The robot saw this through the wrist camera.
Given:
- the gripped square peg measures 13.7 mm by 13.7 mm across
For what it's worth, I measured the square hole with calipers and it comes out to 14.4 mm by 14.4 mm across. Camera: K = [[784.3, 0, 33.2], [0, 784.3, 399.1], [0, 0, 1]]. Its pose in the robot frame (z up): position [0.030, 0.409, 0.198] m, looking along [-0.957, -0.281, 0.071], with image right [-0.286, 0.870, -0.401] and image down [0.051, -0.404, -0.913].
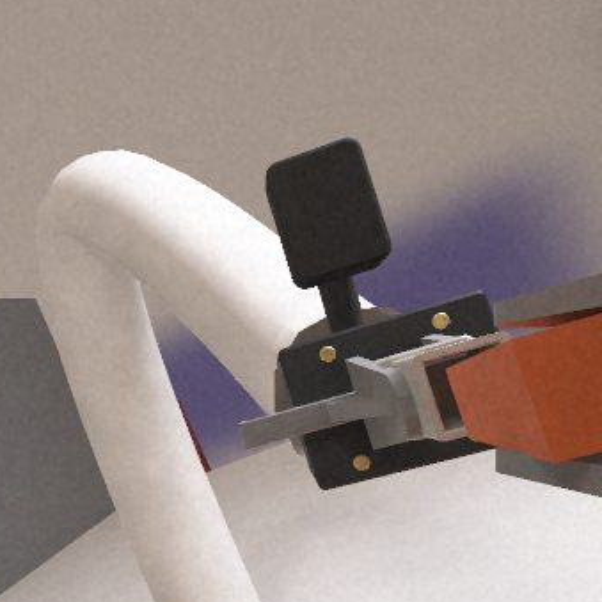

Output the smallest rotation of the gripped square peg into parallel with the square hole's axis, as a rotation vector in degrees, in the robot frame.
[0, 3, 5]
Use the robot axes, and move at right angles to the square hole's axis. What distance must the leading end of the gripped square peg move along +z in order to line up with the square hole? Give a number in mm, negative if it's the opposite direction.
1.8
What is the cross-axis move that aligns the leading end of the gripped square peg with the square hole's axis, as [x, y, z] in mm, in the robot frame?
[-0.1, -1.1, 1.8]
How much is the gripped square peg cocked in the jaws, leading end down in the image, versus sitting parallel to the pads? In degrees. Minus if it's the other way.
1
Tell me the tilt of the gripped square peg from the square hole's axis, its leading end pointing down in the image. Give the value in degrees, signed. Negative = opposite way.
1
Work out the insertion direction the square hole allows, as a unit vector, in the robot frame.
[-1.00, -0.02, -0.04]
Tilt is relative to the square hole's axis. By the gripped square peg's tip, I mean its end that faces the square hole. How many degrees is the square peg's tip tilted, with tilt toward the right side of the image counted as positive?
6°
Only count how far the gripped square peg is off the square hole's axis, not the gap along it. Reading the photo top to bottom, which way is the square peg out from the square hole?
Toward the bottom
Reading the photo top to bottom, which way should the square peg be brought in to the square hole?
Toward the top
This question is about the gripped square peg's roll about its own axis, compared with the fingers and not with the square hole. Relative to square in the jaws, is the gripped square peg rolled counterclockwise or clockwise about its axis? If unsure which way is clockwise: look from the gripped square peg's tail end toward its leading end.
Counterclockwise
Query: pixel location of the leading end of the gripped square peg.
(496, 392)
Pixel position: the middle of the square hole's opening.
(472, 386)
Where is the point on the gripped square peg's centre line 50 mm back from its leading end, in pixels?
(560, 386)
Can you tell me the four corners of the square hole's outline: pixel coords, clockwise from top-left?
(423, 363), (500, 341), (524, 411), (445, 431)
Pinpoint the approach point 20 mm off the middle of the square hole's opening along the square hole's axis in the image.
(501, 385)
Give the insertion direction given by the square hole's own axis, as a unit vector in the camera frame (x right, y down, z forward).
[0.29, -0.01, 0.96]
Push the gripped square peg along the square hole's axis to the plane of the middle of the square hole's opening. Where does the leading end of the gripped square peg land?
(482, 393)
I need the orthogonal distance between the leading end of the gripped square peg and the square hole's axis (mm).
2.1 mm
